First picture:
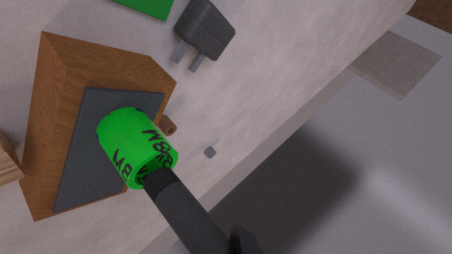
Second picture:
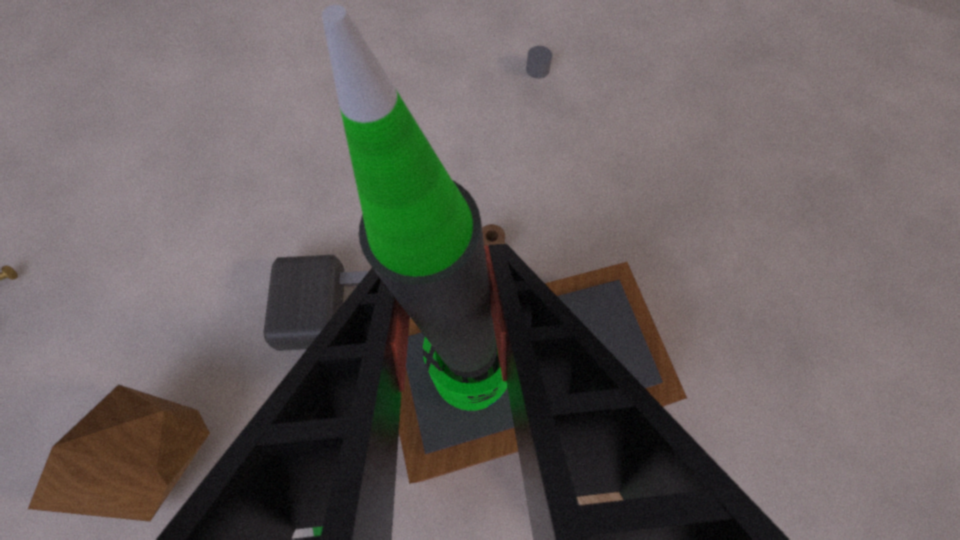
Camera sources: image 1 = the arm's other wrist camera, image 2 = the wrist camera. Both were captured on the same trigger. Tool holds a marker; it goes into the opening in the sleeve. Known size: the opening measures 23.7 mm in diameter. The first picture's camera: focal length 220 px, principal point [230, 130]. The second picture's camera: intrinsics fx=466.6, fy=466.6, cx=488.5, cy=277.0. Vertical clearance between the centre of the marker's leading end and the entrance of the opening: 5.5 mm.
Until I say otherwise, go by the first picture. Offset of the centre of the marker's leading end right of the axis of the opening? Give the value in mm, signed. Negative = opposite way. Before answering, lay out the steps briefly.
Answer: Leading end at [156, 177], opening at [155, 170]
Gap along the axis ≈ 5.5 mm
Pushed straight in, it lands at [151, 170]
Its miss has a component of 2.9 px left
Scale that way ≈ 1.92 px/mm
Offset = 2.9 / 1.92 = 1.5 mm
Answer: -1.5

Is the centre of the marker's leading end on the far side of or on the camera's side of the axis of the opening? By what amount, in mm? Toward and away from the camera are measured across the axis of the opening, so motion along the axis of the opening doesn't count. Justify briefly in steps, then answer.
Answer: The first picture: leading end at [156, 177], opening at [155, 170]
The second picture: leading end at [470, 351], opening at [470, 347]
Let g be the gap along the axis, d the offset away from the first picture's camera, and s the offset to the right in the first picture
s ≈ -1.5 mm
In the first picture it looks 3.9 mm out along the axis: 0.88 g + 0.47 d = 3.9
In the second picture it looks -1.1 mm out along the axis: 0.25 g + 0.76 d + 0.6 s = -1.1
Solving: g = 5.5 mm, d = -2.1 mm
Answer: camera's side, 2.1 mm

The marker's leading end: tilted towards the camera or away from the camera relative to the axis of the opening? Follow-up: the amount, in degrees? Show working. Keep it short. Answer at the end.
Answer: Leading end at [156, 177]
30 mm back along its center line: [189, 219]
If it were straight, that would be at [189, 221]
The difference has a component of 1.1 px towards the camera
At about 0.48 px/mm, that's 1.1 / 0.48 = 2.3 mm
Its back end leans asin(2.3 / 30) = 4° that way, so its leading end points away from the camera
Answer: away, 4°
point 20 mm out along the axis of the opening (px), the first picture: [175, 196]
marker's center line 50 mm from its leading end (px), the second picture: [452, 307]
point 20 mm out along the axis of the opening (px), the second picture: [469, 330]
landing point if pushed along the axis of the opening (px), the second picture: [470, 355]

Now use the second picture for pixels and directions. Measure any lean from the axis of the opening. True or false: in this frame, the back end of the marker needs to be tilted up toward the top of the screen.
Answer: True
